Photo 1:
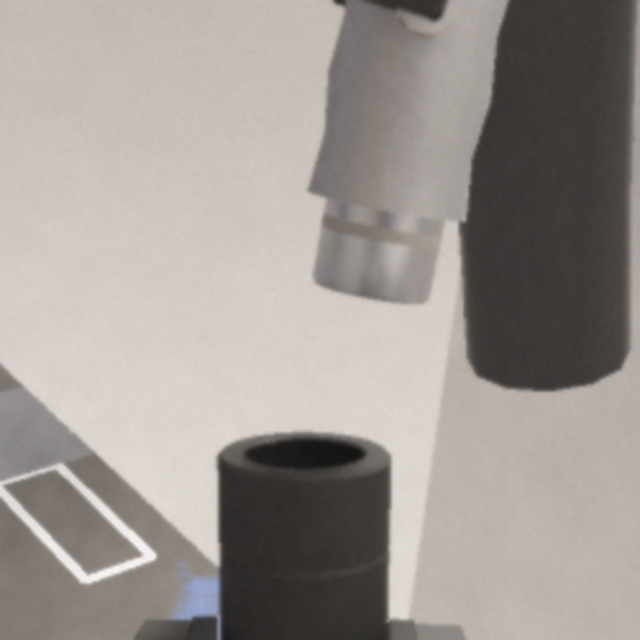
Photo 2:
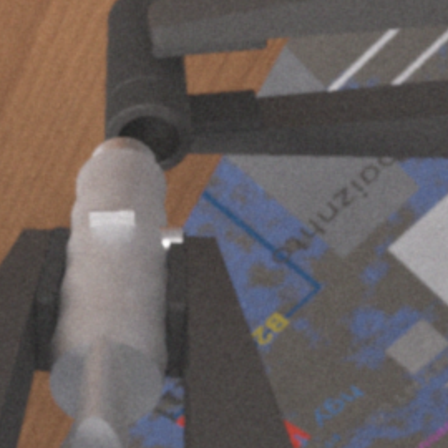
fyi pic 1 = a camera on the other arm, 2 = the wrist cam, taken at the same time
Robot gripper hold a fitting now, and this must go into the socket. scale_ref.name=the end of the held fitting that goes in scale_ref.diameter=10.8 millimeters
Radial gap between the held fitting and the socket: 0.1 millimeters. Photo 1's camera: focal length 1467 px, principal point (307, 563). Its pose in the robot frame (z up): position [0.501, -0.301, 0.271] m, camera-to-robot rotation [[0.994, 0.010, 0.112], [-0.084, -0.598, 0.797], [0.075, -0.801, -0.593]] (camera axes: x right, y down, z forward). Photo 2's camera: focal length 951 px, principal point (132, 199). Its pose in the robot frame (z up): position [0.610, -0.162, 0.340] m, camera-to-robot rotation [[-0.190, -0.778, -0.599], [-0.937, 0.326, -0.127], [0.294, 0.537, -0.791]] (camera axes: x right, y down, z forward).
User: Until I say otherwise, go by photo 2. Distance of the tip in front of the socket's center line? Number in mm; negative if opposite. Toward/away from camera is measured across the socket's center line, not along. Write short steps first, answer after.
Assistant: Photo 2: tip at (123, 165), socket at (148, 141)
Photo 1: tip at (370, 291), socket at (304, 452)
Let g be the gap along the axis, d the offset away from photo 2's camera, and s the offset to the right in photo 2
s ≈ -4.3 mm
In photo 2 it looks 3.7 mm out along the axis: 0.6 g + 0.8 d + 0.02 s = 3.7
In photo 1 it looks 14.4 mm out along the axis: 0.97 g + 0.02 d - 0.26 s = 14.4
Solving: g = 13.8 mm, d = -5.6 mm
=> 5.6
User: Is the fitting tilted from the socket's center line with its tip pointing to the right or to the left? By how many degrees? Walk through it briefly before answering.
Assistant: Tip at (123, 165)
50 mm back along its center line: (107, 364)
If it were straight, that would be at (123, 413)
The difference has a component of 13.8 px to the left
At about 8.22 px/mm, that's 13.8 / 8.22 = 1.7 mm
Its back end leans asin(1.7 / 50) = 2° that way, so its tip points to the right
=> right, 2 degrees
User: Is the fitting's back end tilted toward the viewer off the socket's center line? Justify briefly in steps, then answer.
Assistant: If it were straight, the fitting would be seen about 38° from end-on
It's seen about 28° from end-on
Its back end leans 38 - 28 = 10° toward the viewer, so its tip points away from the viewer
=> yes
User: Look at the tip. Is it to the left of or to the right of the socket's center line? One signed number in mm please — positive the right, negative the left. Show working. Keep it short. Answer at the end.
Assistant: Tip at (123, 165), socket at (148, 141)
Gap along the axis ≈ 13.8 mm
Pushed straight in, it lands at (123, 116)
Its miss has a component of 24.3 px to the left
Scale that way ≈ 5.64 px/mm
Offset = 24.3 / 5.64 = 4.3 mm
=> -4.3
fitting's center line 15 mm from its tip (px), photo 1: (402, 119)
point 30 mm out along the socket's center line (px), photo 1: (305, 104)
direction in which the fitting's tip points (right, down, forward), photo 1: [-0.18, 0.94, 0.31]
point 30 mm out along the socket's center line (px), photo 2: (151, 257)
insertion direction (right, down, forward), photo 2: [-0.01, -0.64, 0.77]
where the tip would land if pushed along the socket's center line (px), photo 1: (367, 441)
